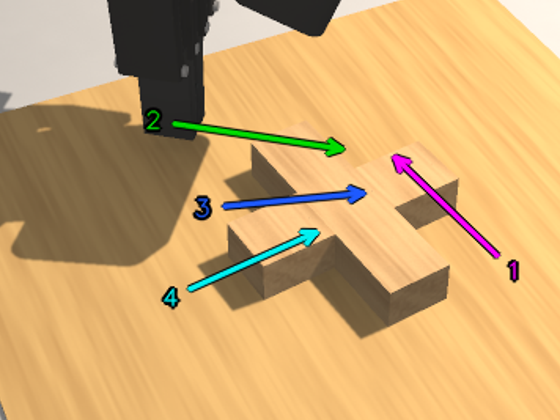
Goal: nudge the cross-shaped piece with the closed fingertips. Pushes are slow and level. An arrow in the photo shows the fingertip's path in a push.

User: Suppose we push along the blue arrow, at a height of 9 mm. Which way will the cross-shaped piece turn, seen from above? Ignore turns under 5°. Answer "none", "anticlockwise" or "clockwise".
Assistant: clockwise
